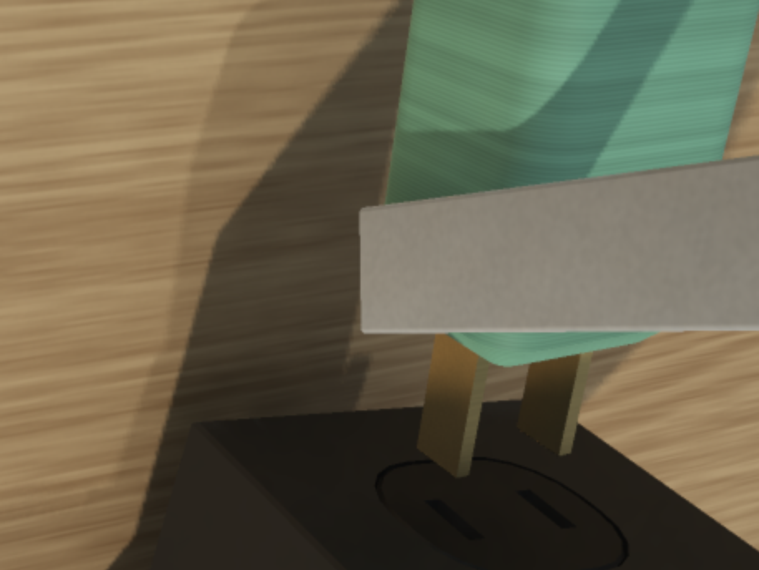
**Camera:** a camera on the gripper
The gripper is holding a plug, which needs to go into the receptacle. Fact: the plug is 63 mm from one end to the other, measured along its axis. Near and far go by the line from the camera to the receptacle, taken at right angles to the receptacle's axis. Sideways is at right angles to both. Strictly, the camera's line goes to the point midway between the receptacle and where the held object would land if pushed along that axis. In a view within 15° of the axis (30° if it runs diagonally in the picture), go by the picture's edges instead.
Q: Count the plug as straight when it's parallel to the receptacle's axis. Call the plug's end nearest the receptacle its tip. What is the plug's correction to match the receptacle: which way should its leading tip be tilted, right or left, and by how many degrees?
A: Left, 9 degrees
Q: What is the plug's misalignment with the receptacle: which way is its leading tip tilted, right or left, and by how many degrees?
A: Right, 9 degrees
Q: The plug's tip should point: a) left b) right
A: a
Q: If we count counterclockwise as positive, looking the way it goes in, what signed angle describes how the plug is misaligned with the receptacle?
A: -3°
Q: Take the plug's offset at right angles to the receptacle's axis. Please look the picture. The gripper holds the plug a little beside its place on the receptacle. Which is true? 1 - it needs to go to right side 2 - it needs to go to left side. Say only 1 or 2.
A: 1
